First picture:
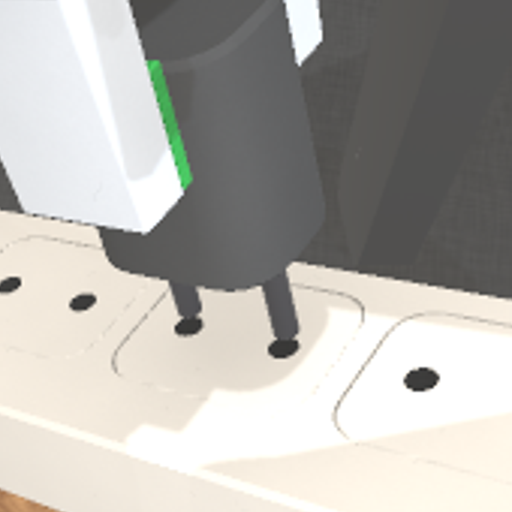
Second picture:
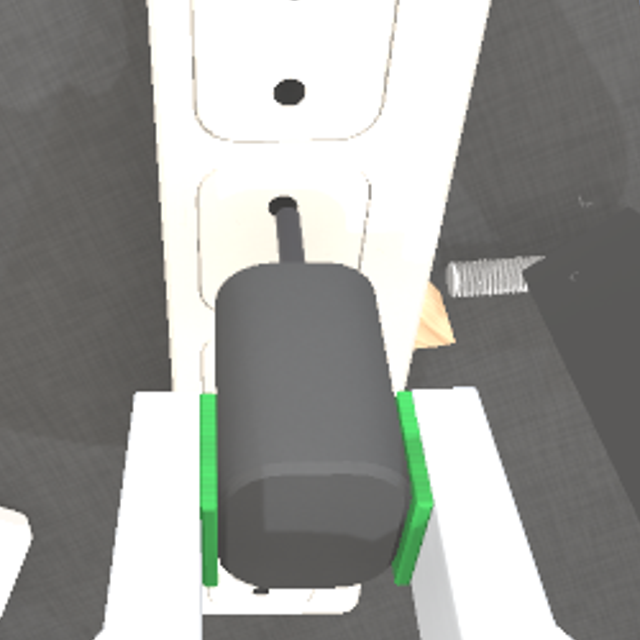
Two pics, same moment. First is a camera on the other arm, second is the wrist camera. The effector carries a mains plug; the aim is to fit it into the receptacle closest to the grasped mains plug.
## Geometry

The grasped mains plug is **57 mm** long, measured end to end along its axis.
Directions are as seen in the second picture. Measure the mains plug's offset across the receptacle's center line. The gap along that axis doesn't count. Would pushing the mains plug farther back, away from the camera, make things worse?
No

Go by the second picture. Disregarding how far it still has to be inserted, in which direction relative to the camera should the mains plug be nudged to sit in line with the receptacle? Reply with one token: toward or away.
away
